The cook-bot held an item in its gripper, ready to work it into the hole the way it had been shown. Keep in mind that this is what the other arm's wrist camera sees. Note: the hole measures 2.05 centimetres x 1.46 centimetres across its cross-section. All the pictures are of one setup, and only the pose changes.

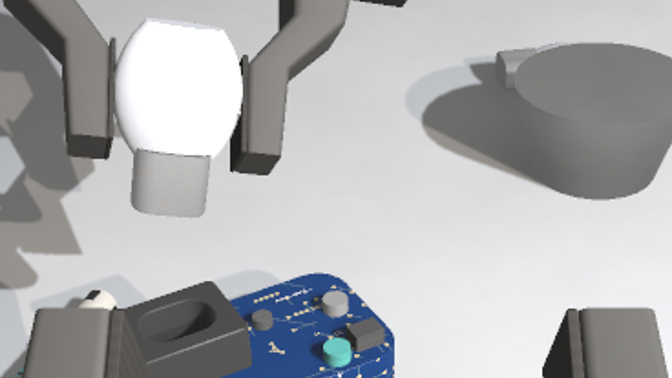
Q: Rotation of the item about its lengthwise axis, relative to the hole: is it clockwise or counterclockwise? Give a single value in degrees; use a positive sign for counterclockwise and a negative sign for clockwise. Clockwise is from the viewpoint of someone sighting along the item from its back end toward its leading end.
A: -16
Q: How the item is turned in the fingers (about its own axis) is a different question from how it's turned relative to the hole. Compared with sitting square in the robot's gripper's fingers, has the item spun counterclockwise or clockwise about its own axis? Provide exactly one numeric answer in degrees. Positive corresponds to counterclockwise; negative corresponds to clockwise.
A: 0
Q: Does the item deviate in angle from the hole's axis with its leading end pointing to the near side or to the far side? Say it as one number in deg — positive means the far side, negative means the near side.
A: -12
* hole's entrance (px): [177, 320]
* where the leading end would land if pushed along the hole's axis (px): [184, 307]
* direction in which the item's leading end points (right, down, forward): [-0.17, 0.87, 0.46]

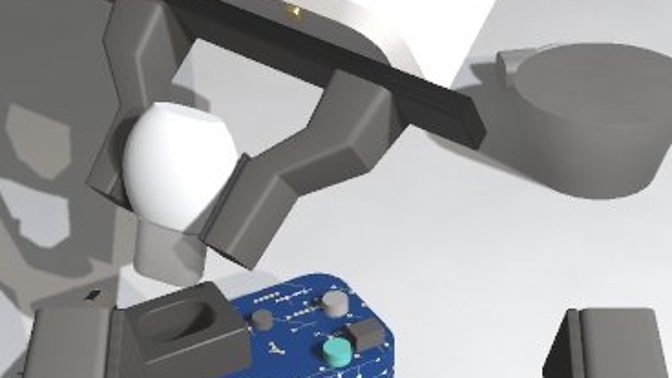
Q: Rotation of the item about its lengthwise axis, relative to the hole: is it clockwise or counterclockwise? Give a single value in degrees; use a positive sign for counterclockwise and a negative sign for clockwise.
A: -44
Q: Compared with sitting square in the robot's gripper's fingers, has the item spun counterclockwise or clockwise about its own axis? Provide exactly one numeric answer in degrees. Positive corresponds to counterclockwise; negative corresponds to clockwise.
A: 18
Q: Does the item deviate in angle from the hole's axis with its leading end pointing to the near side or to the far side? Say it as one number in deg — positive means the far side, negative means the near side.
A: -6
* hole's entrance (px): [177, 320]
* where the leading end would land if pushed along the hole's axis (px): [172, 299]
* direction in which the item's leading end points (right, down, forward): [-0.20, 0.82, 0.54]

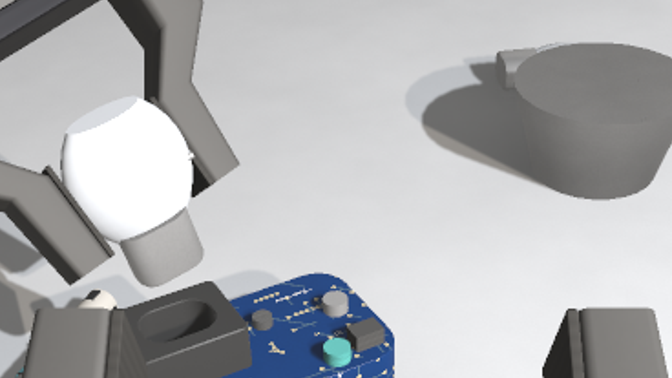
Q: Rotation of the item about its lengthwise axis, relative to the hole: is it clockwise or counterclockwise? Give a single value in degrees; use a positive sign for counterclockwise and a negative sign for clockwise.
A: 1
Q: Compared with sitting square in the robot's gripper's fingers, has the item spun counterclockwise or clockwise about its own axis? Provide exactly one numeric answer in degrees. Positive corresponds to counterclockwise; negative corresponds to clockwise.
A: -12
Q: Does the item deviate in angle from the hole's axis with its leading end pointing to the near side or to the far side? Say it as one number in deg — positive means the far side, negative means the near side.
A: 3
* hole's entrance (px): [177, 320]
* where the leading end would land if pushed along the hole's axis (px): [180, 324]
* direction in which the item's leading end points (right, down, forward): [0.22, 0.65, 0.73]

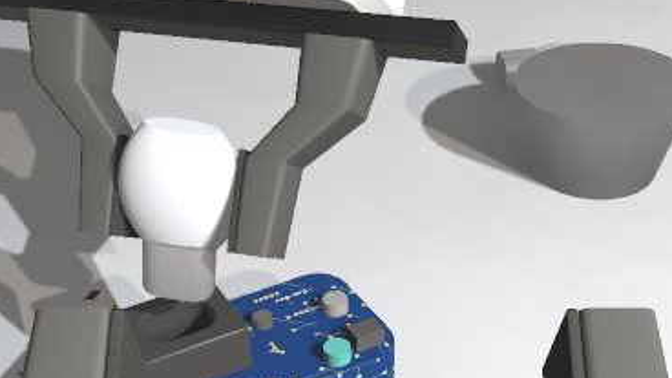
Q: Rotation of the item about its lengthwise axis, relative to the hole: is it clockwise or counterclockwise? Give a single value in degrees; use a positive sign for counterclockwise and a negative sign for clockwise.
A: -34
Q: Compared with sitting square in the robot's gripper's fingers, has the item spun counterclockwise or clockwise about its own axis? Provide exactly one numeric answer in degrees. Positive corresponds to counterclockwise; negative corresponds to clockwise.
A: 11
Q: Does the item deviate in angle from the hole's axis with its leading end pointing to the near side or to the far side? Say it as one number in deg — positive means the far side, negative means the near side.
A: -2
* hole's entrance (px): [177, 320]
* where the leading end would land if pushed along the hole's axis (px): [184, 321]
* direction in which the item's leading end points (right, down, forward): [-0.12, 0.77, 0.62]

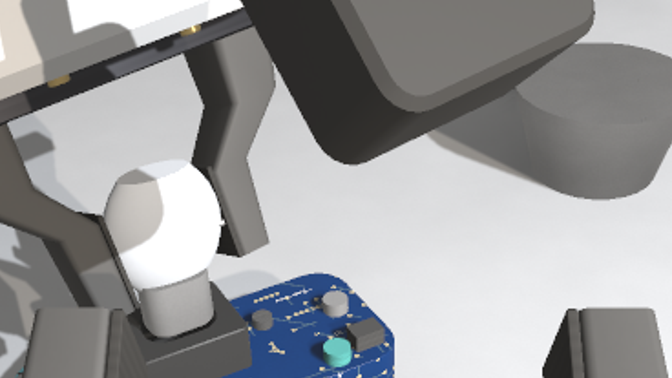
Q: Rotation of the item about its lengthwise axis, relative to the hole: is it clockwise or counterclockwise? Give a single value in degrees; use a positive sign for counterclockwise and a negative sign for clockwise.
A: 0
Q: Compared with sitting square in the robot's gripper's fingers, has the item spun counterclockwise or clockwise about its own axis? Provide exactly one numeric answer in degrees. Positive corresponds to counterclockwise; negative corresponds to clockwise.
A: -10
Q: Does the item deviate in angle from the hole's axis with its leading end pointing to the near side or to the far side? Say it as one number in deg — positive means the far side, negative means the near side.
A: 0
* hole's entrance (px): [177, 320]
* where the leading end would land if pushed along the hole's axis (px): [179, 319]
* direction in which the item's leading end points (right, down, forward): [0.04, 0.73, 0.68]

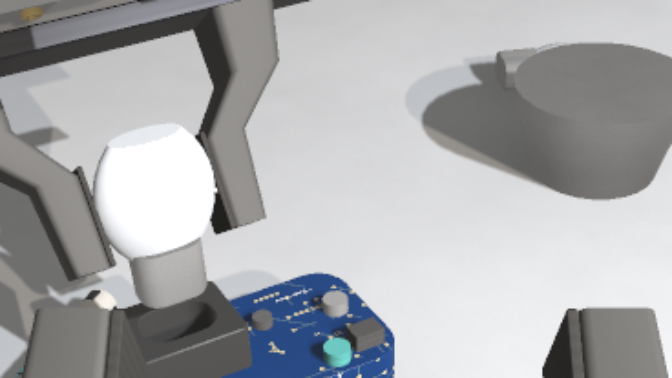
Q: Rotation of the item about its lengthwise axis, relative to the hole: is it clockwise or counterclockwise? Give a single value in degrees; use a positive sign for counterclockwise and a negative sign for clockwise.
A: 0
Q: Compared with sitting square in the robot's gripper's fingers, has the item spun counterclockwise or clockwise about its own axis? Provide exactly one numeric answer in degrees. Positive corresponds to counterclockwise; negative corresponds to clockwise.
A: 0
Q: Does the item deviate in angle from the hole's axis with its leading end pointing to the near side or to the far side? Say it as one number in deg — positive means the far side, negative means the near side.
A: 0
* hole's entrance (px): [177, 320]
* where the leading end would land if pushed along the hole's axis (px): [177, 320]
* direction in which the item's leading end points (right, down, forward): [0.03, 0.73, 0.68]

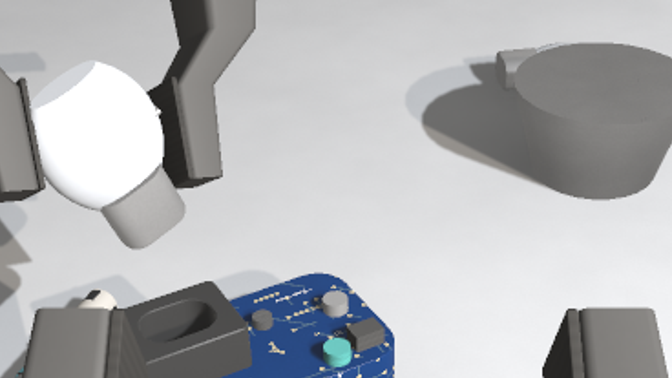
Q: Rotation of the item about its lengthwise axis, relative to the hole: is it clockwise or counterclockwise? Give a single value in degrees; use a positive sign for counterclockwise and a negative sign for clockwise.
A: 5
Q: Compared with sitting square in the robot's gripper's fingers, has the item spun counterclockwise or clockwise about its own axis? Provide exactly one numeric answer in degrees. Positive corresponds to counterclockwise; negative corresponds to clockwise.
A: -1
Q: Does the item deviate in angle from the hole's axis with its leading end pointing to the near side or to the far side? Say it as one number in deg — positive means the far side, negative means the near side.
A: 7
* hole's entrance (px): [177, 320]
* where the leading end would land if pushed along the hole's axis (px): [169, 309]
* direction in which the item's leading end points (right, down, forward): [0.32, 0.56, 0.76]

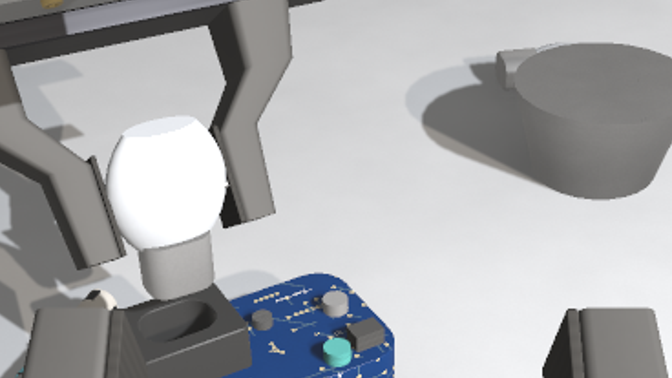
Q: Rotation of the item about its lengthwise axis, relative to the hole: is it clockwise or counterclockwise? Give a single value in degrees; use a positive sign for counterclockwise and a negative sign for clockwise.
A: 0
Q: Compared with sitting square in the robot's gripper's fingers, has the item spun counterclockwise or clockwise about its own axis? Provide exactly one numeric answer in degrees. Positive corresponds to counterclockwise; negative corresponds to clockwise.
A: 0
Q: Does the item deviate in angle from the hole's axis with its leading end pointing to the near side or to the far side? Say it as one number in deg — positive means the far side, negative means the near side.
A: 0
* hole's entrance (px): [177, 320]
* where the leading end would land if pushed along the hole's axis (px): [184, 314]
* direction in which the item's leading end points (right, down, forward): [0.00, 0.74, 0.67]
